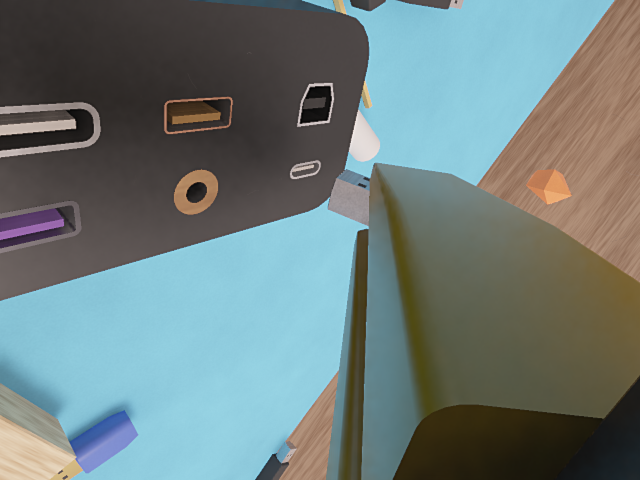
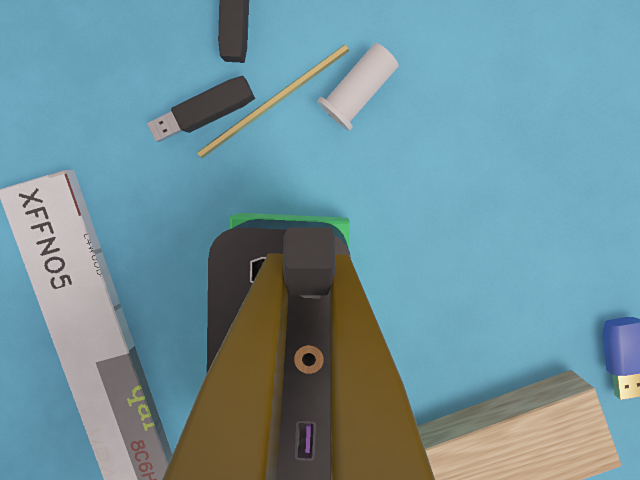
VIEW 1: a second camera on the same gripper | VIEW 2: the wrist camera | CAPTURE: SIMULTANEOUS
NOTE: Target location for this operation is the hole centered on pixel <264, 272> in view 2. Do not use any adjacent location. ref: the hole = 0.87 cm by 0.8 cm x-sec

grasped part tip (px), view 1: (337, 187)
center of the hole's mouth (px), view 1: (317, 104)
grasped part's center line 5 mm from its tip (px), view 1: (357, 195)
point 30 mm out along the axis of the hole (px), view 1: (426, 159)
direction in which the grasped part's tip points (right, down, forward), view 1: [-0.89, -0.39, 0.25]
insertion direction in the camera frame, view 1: [-0.67, -0.50, 0.56]
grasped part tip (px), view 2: (307, 284)
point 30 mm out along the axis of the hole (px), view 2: (248, 294)
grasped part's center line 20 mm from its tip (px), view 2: (308, 271)
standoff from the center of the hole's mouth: 11.4 mm
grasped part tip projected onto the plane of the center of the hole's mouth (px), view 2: (309, 276)
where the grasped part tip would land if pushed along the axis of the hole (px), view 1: (303, 166)
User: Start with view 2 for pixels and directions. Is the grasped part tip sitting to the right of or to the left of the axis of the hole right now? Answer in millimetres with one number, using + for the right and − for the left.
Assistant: +14.6
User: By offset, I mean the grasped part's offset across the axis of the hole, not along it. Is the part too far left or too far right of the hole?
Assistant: right
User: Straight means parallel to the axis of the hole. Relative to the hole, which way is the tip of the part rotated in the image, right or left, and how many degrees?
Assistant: Left, 3 degrees
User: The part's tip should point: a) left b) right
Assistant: b
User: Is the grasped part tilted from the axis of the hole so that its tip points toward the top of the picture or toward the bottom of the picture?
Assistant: down
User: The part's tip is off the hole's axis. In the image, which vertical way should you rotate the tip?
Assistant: Up
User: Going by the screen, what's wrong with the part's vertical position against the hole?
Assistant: It's low
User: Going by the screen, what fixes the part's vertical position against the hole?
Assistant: Bring it higher
